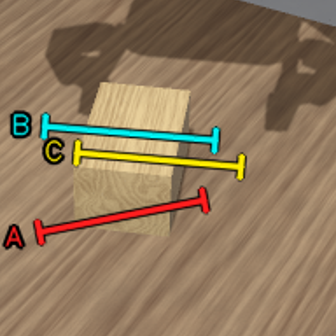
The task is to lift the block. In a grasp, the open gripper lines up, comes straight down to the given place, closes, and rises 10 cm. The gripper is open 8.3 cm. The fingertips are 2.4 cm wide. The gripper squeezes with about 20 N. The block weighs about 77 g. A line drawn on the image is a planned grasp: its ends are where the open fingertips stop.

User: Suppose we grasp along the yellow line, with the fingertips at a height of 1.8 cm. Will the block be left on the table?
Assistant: No
